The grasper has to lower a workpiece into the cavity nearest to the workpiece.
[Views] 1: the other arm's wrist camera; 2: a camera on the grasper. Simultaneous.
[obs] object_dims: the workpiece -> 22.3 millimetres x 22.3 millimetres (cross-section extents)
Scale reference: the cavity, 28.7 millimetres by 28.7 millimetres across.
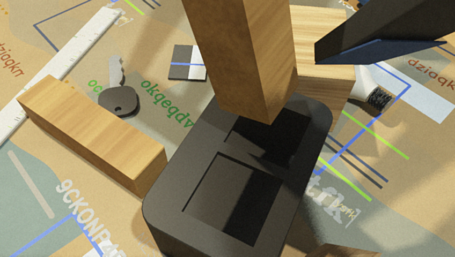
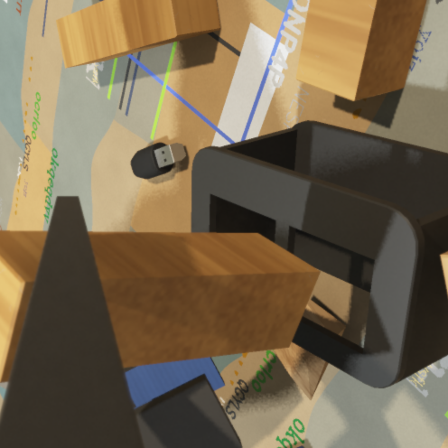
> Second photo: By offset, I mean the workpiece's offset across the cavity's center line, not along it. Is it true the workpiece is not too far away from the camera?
Yes
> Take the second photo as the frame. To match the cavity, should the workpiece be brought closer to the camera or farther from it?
Farther
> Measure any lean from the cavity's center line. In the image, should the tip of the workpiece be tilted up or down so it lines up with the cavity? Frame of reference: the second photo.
up
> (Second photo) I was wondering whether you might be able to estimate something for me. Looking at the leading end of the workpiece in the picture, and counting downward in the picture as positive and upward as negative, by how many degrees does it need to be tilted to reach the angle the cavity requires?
-12°
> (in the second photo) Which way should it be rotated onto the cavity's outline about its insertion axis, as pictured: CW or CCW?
CCW
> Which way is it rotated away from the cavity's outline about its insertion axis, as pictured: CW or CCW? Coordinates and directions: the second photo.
CW
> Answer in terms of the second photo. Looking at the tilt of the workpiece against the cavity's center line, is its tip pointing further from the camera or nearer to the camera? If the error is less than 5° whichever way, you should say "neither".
further
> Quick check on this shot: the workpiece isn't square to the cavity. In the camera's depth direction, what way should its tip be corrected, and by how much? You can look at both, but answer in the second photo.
Toward the camera, 11°
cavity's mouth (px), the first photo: (268, 129)
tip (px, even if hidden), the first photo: (259, 97)
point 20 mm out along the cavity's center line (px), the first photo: (274, 99)
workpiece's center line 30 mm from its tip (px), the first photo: (244, 31)
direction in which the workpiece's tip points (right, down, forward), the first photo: [0.23, 0.67, 0.71]
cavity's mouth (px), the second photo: (324, 288)
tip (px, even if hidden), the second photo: (274, 289)
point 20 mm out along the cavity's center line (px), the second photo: (273, 310)
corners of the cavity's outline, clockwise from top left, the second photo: (289, 225), (374, 260), (362, 354), (282, 312)
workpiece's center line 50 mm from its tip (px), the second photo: (126, 296)
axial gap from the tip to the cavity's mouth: 18.9 mm
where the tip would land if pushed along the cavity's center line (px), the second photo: (323, 269)
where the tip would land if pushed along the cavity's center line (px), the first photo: (255, 126)
